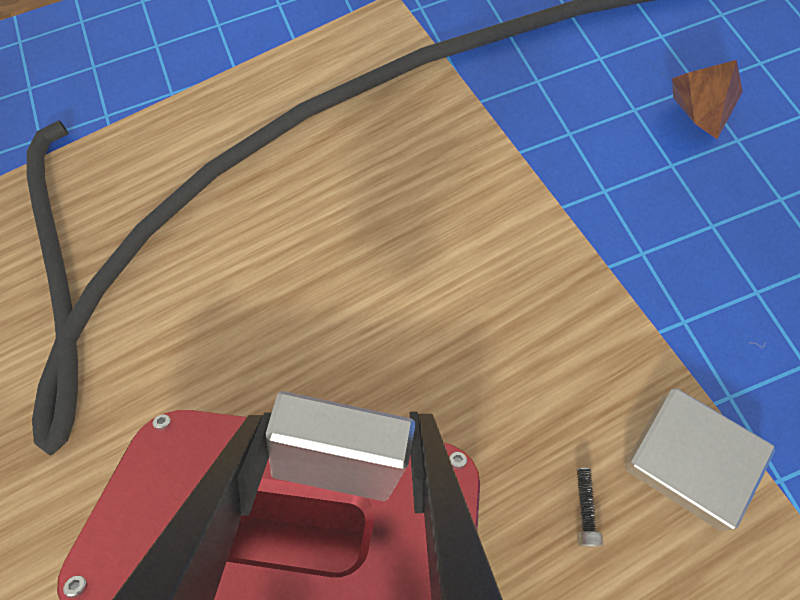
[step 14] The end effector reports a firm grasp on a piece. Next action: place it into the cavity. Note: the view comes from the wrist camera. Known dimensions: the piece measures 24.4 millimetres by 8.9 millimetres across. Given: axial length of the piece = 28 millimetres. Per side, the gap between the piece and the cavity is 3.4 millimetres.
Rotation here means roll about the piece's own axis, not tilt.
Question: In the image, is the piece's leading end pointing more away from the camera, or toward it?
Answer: Away

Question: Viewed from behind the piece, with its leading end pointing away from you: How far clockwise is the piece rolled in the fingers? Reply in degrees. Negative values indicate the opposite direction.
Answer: 11

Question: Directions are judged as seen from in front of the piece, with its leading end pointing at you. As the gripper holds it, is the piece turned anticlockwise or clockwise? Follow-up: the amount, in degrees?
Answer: 11° anticlockwise
